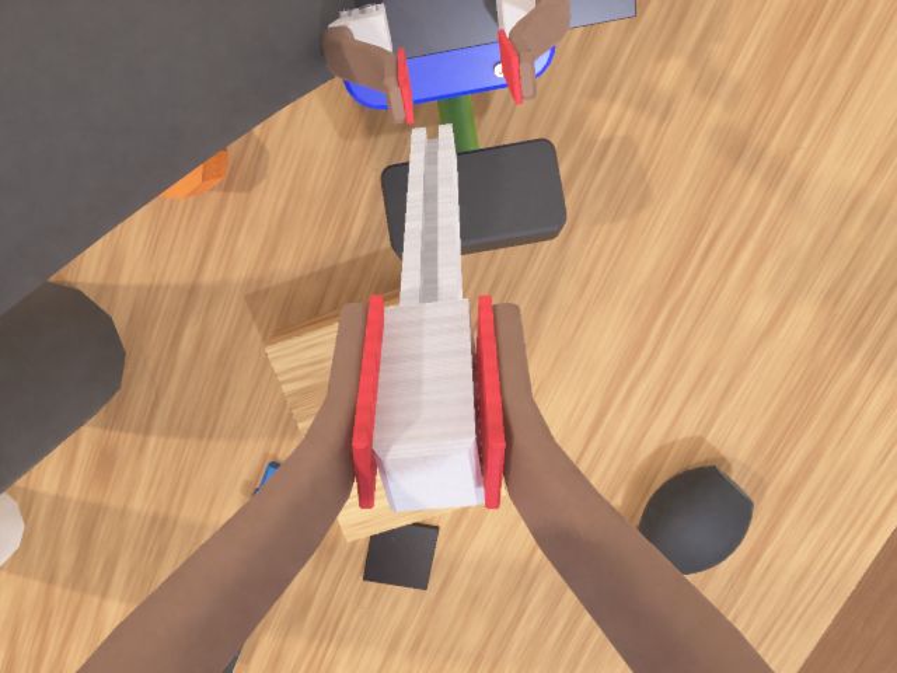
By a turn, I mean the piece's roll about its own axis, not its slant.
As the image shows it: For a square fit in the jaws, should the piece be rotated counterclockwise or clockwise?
clockwise
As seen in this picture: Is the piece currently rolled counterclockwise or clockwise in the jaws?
counterclockwise
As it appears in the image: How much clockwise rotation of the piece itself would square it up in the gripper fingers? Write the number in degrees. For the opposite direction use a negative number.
8
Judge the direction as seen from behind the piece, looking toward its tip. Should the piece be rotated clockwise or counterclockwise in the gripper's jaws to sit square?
clockwise
